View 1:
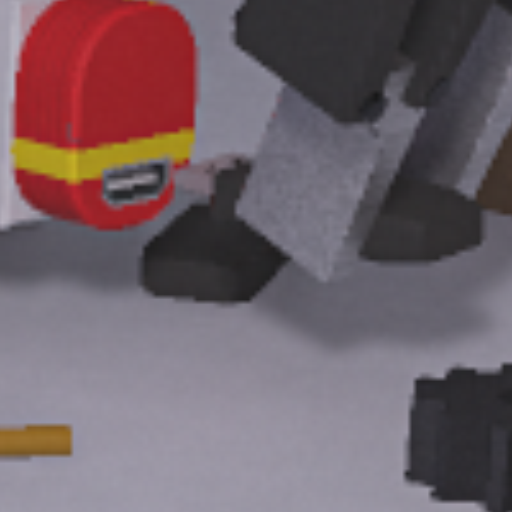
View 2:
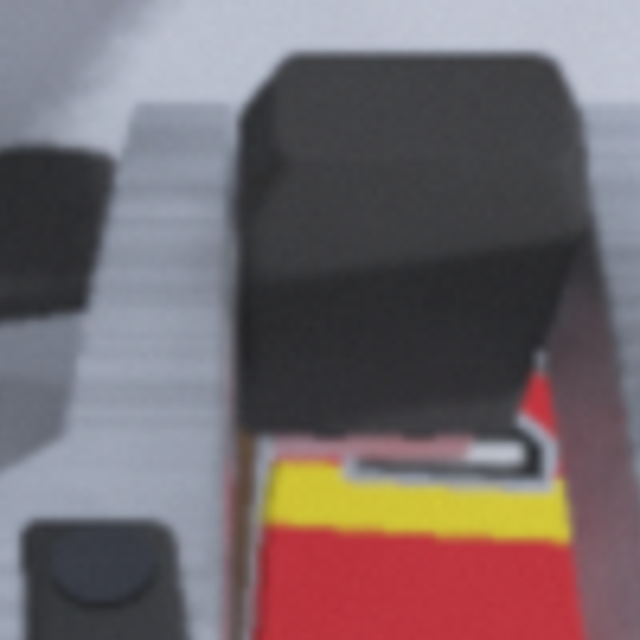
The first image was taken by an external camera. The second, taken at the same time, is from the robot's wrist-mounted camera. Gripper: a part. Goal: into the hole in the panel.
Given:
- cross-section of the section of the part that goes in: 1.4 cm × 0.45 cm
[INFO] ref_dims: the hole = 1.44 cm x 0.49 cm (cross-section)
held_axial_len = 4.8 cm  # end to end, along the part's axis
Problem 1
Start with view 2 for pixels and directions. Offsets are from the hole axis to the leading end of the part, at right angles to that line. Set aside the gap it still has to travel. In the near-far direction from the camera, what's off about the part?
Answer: It's too near the camera.
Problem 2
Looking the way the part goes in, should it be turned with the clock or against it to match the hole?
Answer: With it
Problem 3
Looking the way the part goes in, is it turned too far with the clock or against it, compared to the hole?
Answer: Against it
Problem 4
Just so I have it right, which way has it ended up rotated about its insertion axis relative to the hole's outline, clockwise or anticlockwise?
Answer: Anticlockwise
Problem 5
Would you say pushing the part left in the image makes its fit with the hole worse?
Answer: Yes
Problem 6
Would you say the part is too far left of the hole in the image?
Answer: Yes
